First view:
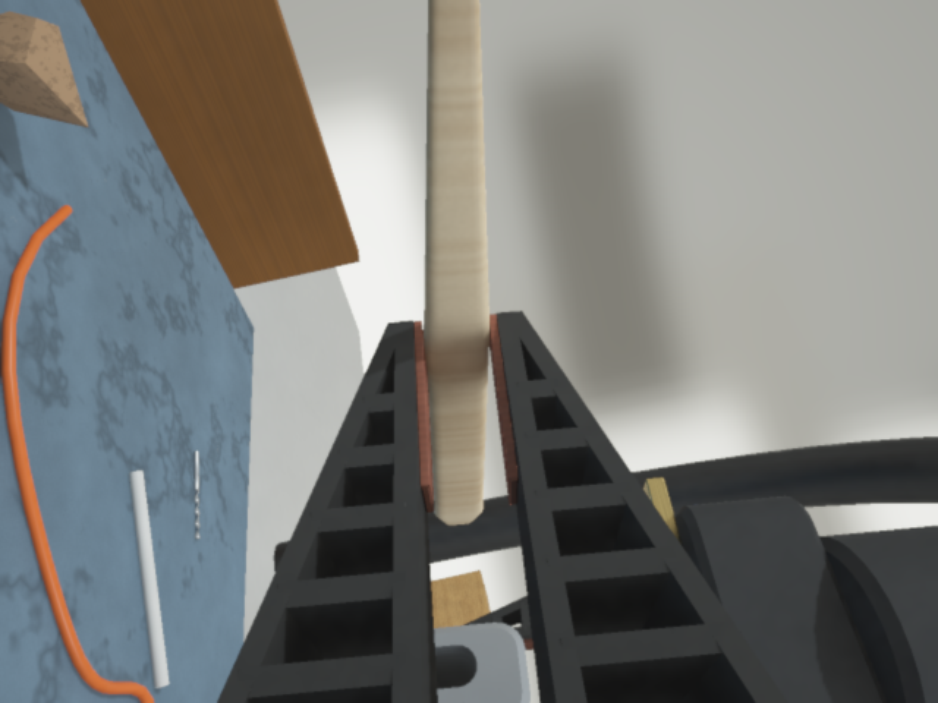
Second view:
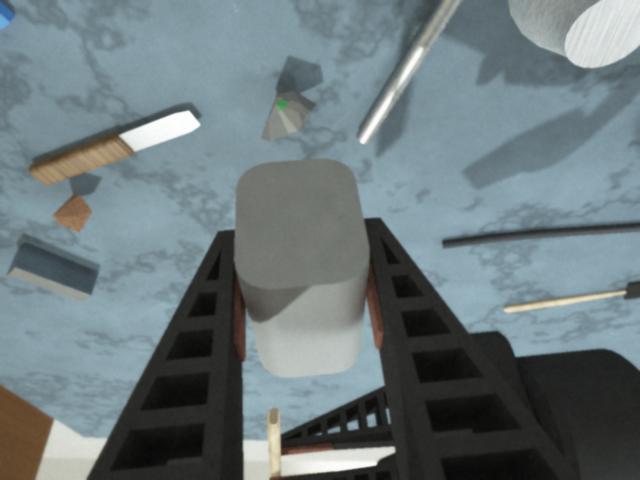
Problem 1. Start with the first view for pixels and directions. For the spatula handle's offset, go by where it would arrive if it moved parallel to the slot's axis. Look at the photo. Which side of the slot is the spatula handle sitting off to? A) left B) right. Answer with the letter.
B

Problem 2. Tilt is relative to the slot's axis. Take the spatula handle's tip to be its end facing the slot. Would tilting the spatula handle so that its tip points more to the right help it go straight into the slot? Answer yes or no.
yes

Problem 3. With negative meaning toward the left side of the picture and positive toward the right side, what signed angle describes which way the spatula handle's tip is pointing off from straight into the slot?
-4°

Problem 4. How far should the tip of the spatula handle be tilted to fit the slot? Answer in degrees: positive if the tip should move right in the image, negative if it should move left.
+4°

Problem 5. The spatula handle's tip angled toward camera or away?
toward

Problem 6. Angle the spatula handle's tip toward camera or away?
away

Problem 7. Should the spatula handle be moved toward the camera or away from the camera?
toward the camera

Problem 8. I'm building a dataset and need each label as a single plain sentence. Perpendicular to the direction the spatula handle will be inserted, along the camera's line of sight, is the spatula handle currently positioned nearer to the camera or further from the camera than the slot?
It is positioned further from the camera.

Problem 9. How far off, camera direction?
11.8 mm too far from the camera.
